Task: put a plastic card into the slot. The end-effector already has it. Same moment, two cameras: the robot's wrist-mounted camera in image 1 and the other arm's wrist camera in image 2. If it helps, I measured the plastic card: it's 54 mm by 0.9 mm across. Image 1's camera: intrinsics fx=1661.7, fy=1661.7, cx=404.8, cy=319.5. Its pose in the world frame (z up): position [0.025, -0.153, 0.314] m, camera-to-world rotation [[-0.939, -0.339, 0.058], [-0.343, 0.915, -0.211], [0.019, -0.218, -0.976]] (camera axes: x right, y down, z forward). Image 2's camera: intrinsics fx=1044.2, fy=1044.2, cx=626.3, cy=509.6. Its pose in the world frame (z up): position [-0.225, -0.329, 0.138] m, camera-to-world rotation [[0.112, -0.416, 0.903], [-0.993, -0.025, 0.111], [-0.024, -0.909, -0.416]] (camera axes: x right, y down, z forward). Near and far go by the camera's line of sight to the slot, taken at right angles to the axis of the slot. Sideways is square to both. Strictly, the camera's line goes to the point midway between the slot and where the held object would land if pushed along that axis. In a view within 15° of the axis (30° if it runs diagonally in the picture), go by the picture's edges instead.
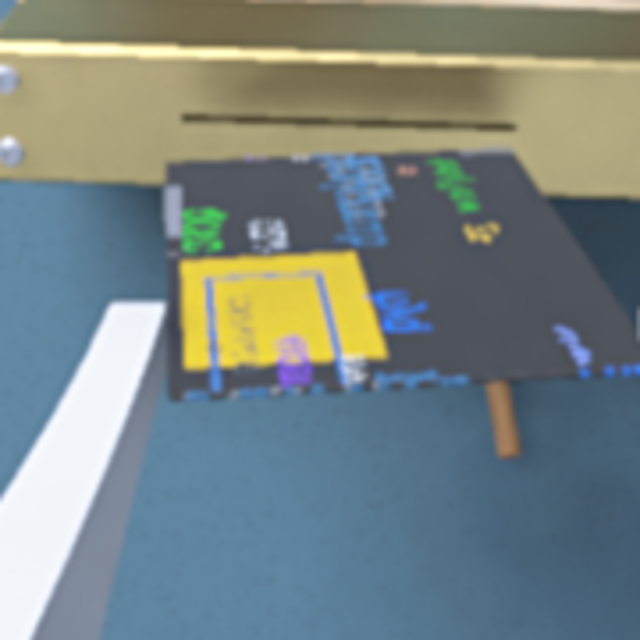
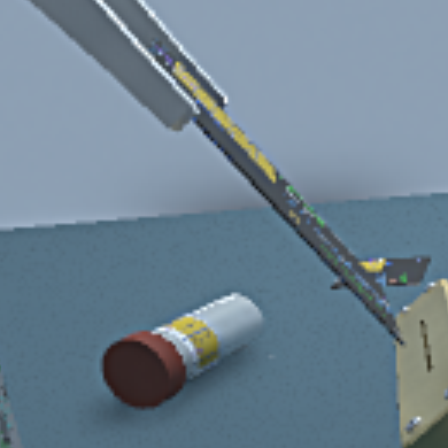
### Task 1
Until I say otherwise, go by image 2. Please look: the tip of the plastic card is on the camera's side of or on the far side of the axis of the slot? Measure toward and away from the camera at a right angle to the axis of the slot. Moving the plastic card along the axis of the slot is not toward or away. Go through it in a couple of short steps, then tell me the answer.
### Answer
Image 2: tip at (391, 313), slot at (425, 343)
Image 1: tip at (340, 156), slot at (348, 122)
Let g be the gap along the axis, d the offset away from image 2's camera, and s the offset to the right in image 2
s ≈ -1.4 mm
In image 2 it looks 12.4 mm out along the axis: 0.98 g + 0.21 d = 12.4
In image 1 it looks -0.8 mm across the axis (right is positive): -0.97 d - 0.23 s = -0.8
Solving: g = 12.4 mm, d = 1.2 mm
=> far side
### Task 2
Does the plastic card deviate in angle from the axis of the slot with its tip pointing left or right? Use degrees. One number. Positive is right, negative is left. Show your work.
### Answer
Tip at (391, 313)
50 mm back along its center line: (260, 171)
If it were straight, that would be at (256, 172)
The difference has a component of 4.0 px right
At about 3.86 px/mm, that's 4.0 / 3.86 = 1.0 mm
Its back end leans asin(1.0 / 50) = 1° that way, so its tip points left
=> -1
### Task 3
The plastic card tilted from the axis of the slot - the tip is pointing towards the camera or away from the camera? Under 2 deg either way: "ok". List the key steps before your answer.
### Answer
If it were straight, the plastic card would be seen about 80° from end-on
It's seen about 72° from end-on
Its back end leans 80 - 72 = 8° towards the camera, so its tip points away from the camera
=> away
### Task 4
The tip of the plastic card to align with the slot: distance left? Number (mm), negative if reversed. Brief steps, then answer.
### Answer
Tip at (391, 313), slot at (425, 343)
Gap along the axis ≈ 12.4 mm
Pushed straight in, it lands at (421, 345)
Its miss has a component of 4.9 px left
Scale that way ≈ 3.47 px/mm
Offset = 4.9 / 3.47 = 1.4 mm
=> -1.4
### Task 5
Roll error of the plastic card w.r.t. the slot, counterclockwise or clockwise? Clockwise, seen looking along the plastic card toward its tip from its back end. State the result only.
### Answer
counterclockwise
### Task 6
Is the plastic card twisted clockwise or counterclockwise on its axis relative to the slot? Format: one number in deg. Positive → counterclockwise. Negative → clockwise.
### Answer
2
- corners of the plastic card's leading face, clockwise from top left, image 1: (174, 160), (502, 147), (502, 152), (175, 166)
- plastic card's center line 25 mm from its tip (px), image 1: (358, 207)
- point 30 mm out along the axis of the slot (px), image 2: (350, 263)
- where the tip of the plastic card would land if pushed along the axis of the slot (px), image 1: (343, 131)
